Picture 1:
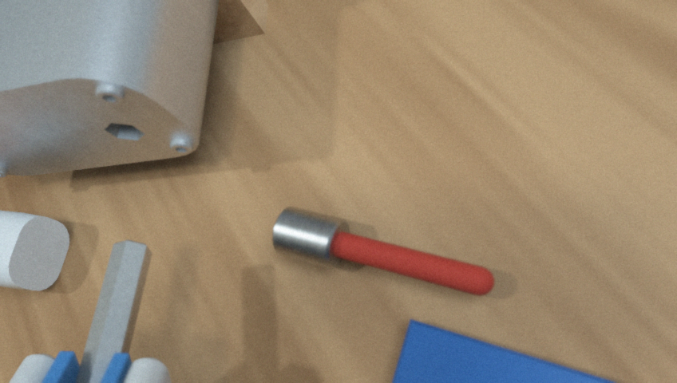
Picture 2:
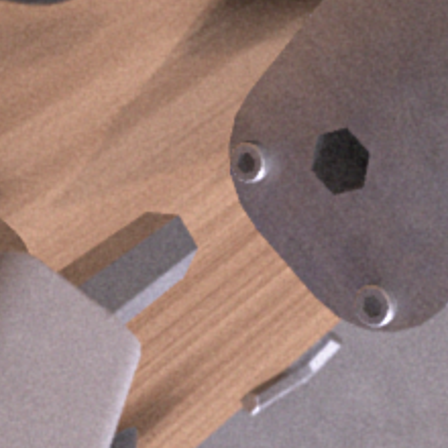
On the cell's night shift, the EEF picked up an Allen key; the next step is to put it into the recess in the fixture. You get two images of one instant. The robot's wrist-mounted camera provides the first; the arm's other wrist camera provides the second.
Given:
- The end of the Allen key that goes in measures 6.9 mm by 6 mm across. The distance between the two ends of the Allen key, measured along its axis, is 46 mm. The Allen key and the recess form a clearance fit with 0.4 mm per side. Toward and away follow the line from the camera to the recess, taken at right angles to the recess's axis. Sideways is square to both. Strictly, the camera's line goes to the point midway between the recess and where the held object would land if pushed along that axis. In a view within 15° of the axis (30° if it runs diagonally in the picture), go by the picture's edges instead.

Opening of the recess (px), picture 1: (124, 131)
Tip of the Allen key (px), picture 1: (133, 246)
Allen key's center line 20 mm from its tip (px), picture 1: (105, 358)
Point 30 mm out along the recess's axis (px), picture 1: (95, 282)
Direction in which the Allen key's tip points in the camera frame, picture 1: [0.05, -0.87, 0.50]
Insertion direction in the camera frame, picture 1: [0.03, -0.93, 0.36]
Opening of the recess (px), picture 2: (340, 161)
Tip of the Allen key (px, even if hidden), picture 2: (167, 242)
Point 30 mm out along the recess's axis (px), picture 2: (165, 236)
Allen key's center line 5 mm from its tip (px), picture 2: (136, 265)
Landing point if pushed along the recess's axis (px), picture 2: (300, 184)
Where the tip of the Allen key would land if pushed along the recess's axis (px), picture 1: (153, 132)
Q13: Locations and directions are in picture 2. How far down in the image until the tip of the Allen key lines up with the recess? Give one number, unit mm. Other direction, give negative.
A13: -0.6
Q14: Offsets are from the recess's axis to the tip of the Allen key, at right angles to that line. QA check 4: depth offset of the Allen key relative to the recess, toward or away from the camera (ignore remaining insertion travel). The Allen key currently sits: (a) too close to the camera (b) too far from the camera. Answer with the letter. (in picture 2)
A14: b
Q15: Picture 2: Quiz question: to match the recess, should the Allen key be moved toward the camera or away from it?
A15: Toward it
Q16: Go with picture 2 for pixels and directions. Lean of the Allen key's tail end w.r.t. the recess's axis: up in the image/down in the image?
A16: Down
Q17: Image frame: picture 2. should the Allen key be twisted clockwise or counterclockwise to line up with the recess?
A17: counterclockwise
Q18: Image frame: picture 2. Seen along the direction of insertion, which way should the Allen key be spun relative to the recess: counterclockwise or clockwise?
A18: It should be spun counterclockwise.
